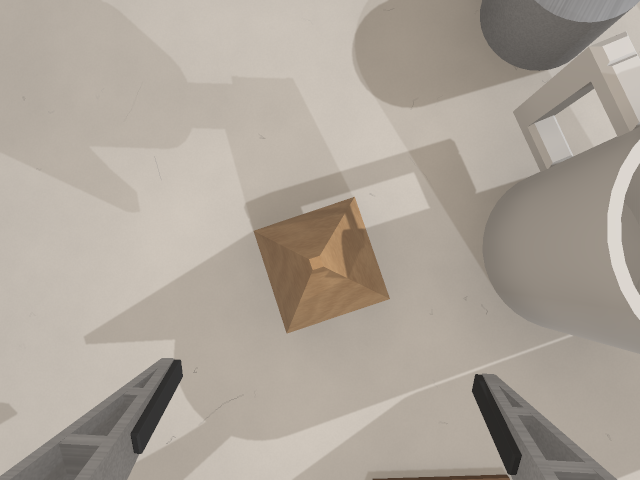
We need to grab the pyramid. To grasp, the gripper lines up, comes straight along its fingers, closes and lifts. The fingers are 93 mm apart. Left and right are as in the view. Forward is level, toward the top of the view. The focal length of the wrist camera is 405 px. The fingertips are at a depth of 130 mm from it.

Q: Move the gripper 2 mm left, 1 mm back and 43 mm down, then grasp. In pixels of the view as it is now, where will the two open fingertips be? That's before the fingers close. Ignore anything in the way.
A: [215, 344] and [433, 355]

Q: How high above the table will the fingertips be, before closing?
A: 13 mm

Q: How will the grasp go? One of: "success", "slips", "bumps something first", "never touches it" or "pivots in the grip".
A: never touches it
